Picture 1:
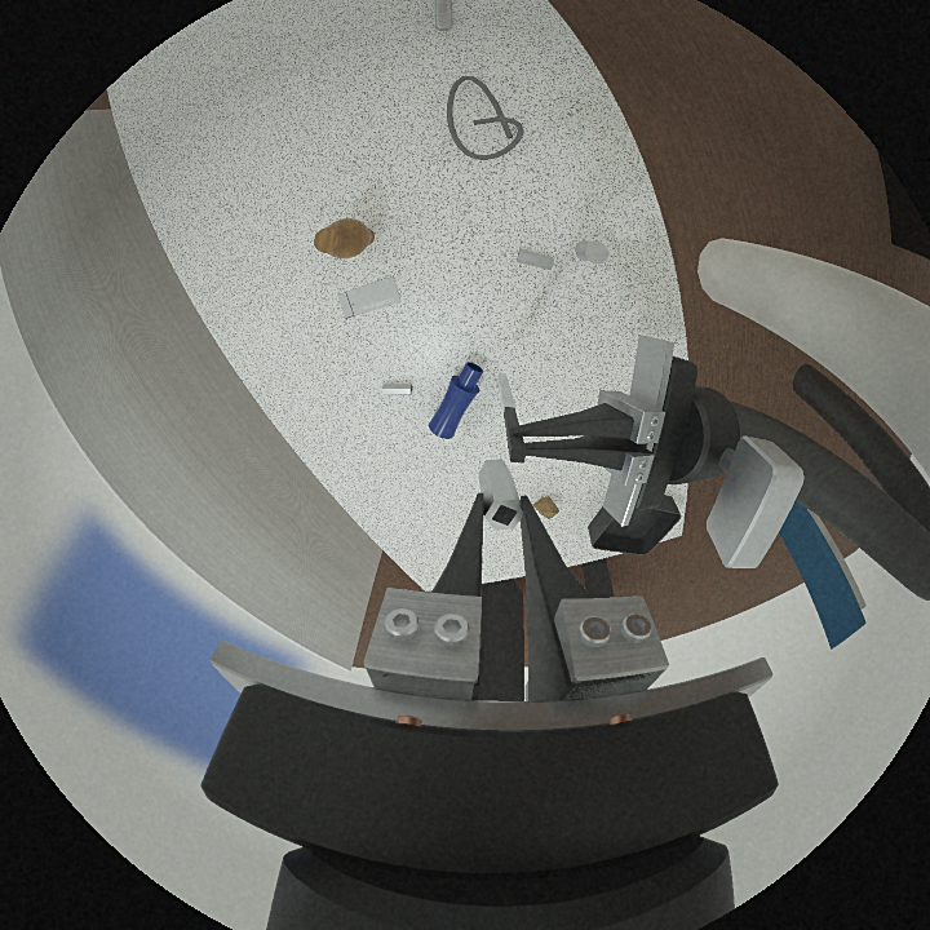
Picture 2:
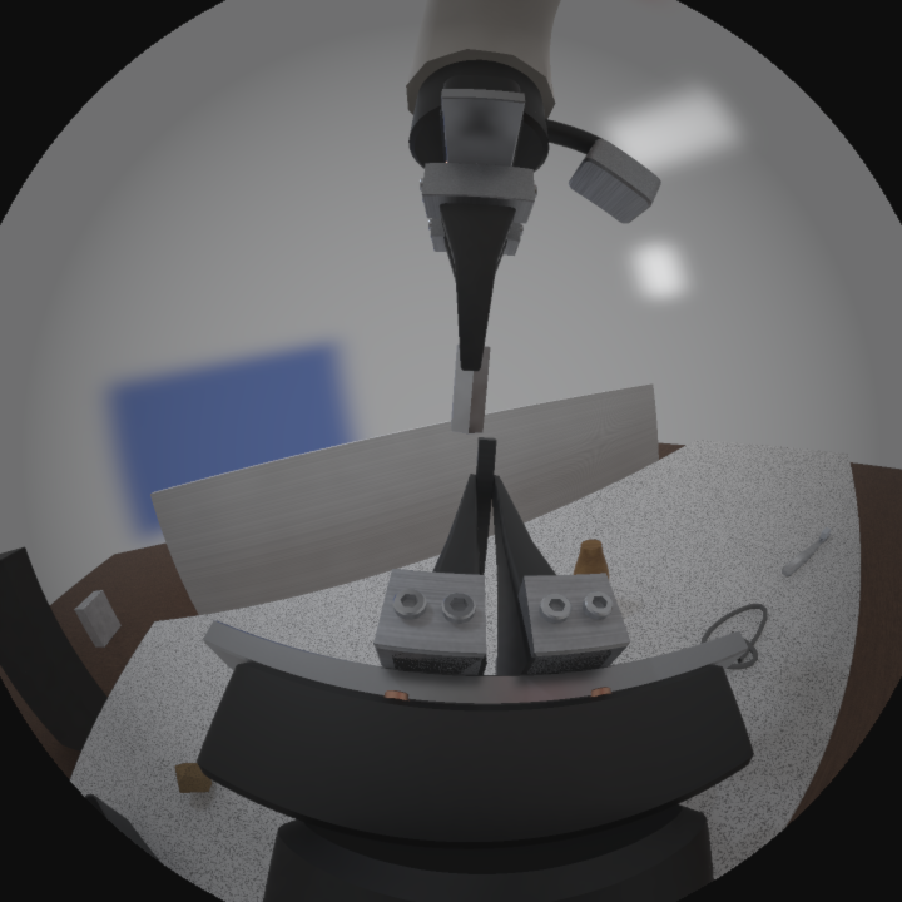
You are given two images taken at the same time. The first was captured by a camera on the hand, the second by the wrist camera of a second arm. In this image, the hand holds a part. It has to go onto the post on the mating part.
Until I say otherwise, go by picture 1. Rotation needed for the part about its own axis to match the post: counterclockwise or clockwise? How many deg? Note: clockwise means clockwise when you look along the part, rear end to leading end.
Counterclockwise, 25 degrees
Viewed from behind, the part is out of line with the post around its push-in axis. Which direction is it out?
Clockwise
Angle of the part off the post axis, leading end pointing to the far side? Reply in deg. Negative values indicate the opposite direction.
0
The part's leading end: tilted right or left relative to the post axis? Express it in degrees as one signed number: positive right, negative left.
-6
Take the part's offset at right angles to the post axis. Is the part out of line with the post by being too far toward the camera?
No
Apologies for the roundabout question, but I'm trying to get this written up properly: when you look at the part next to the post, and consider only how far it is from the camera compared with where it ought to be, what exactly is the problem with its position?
It's too far from the camera
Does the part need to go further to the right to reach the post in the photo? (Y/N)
Y
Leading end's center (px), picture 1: (494, 472)
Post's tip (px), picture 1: (518, 455)
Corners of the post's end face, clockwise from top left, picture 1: (511, 448), (526, 449), (524, 463), (509, 462)
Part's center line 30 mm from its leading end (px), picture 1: (503, 510)
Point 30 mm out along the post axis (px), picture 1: (525, 493)
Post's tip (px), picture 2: (487, 438)
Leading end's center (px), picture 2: (466, 430)
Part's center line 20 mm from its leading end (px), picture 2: (470, 379)
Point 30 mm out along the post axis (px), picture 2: (492, 355)
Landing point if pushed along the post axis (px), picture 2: (466, 434)
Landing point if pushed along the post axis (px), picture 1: (494, 470)
